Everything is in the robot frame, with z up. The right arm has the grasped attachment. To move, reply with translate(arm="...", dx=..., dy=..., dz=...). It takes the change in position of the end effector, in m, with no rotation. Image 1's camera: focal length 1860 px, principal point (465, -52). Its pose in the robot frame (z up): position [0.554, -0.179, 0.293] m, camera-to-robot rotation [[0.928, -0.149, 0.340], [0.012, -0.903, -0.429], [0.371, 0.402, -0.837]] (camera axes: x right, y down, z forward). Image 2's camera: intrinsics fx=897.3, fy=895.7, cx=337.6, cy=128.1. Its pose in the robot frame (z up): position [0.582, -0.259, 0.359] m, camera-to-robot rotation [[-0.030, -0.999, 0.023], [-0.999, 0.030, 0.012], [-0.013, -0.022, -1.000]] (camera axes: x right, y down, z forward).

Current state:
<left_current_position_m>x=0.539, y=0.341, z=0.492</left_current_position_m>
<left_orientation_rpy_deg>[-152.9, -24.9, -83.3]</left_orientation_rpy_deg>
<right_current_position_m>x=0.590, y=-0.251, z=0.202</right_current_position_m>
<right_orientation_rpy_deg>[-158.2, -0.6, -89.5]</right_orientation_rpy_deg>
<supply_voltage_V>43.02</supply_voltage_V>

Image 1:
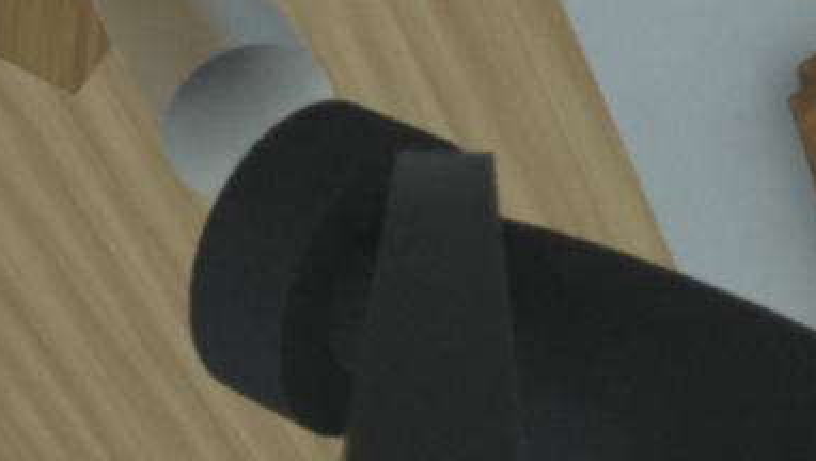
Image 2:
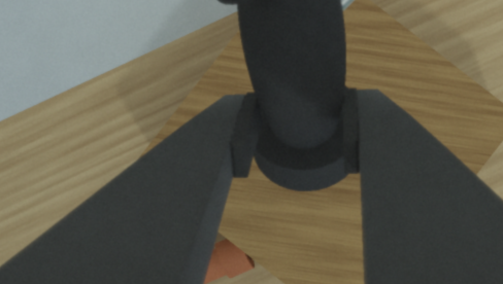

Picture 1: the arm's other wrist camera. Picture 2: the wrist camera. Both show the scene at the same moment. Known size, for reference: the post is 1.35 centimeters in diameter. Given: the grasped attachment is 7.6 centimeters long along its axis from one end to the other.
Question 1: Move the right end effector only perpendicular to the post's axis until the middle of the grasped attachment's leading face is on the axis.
translate(arm="right", dx=0.002, dy=0.000, dz=0.000)

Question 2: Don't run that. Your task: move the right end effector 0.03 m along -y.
translate(arm="right", dx=0.000, dy=-0.030, dz=0.000)
